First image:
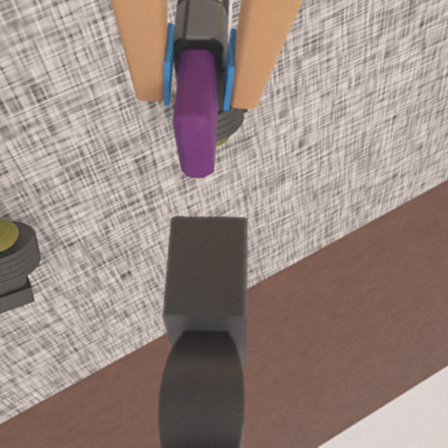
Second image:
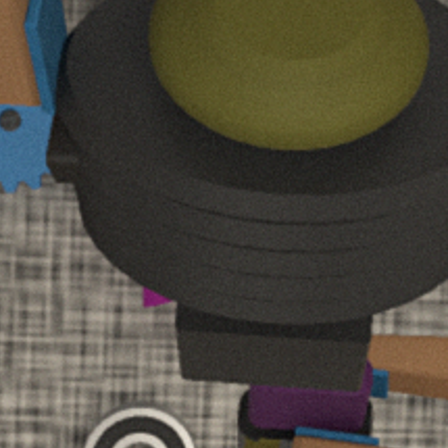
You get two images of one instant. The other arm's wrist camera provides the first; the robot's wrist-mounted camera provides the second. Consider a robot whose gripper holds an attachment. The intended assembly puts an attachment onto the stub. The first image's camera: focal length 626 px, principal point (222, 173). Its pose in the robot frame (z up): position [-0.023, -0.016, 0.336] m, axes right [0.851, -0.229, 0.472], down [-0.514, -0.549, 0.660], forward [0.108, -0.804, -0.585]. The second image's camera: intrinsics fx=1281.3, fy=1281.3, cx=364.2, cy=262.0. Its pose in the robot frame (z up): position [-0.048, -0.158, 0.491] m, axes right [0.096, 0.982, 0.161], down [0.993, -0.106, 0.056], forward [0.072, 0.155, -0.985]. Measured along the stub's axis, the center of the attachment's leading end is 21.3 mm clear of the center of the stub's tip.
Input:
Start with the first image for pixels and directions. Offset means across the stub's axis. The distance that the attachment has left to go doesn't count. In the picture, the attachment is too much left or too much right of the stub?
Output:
Too much right

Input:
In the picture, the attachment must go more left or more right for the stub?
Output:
More left

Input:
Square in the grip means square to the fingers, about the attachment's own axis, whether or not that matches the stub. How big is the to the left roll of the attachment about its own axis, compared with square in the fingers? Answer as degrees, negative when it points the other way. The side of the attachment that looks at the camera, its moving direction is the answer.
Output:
-1.0

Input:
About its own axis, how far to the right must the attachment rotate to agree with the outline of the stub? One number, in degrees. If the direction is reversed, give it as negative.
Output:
-1.0

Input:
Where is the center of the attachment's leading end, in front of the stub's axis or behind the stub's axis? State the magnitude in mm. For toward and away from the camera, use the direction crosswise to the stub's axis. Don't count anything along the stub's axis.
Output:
behind, 7.1 mm

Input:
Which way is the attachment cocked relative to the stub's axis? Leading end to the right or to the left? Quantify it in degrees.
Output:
left, 1.0°

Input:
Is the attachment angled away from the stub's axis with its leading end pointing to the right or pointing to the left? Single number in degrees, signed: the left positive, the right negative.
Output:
1.0
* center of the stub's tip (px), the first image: (193, 154)
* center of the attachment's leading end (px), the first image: (212, 250)
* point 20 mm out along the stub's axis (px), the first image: (187, 228)
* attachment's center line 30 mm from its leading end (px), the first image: (206, 384)
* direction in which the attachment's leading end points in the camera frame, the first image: [0.03, -0.83, 0.55]
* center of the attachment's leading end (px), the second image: (273, 344)
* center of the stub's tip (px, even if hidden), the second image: (311, 369)
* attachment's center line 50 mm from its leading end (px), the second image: (281, 206)
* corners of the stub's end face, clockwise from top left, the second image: (260, 355), (363, 361), (363, 382), (259, 376)
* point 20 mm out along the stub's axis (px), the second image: (317, 325)
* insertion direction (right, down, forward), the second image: [-0.09, 0.47, 0.88]
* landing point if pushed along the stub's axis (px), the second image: (271, 390)
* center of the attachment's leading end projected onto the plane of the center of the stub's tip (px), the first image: (216, 172)

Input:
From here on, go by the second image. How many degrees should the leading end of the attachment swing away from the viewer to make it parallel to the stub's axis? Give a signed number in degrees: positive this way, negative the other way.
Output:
-1.0
